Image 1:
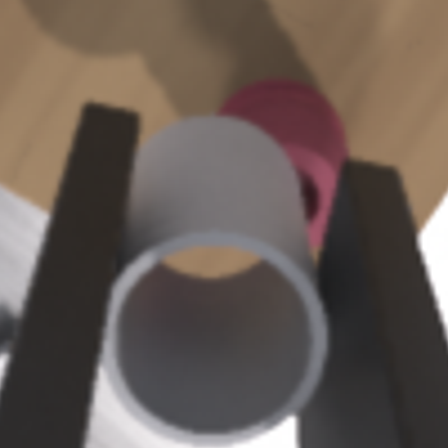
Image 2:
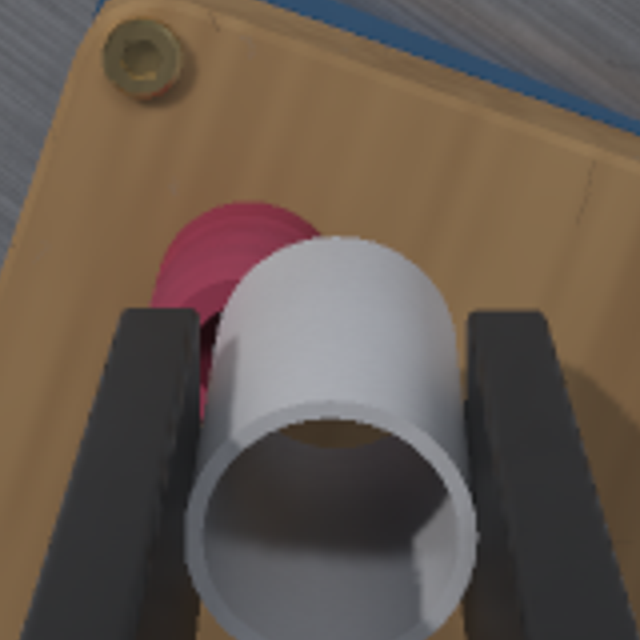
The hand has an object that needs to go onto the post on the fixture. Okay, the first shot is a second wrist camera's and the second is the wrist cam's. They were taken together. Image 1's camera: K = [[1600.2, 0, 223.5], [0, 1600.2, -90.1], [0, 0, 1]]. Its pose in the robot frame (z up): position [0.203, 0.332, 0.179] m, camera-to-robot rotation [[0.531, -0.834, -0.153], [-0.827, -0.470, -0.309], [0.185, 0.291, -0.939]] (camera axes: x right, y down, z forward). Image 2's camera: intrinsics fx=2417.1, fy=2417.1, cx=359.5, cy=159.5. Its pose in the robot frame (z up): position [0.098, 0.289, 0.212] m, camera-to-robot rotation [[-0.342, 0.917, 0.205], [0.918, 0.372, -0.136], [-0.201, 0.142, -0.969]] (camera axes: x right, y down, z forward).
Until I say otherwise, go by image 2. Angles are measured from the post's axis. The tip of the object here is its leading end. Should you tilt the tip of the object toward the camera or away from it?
away
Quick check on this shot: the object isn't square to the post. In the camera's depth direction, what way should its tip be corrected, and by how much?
Away from the camera, 2°
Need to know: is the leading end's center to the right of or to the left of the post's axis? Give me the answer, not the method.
Right
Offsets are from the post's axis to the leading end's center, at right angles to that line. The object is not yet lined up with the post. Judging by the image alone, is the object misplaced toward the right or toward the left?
Toward the right
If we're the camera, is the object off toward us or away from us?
toward us
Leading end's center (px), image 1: (210, 201)
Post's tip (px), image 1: (282, 200)
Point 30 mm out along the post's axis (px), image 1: (294, 323)
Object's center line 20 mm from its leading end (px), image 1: (211, 271)
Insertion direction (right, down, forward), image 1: [0.00, -0.18, 0.98]
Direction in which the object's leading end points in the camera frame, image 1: [-0.01, -0.14, 0.99]
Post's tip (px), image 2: (240, 355)
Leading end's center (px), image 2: (336, 350)
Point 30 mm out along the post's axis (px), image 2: (223, 489)
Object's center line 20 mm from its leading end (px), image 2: (333, 446)
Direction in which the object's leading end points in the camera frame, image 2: [0.00, -0.26, 0.97]
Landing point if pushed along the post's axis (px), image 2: (336, 343)
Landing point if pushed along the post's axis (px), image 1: (210, 195)
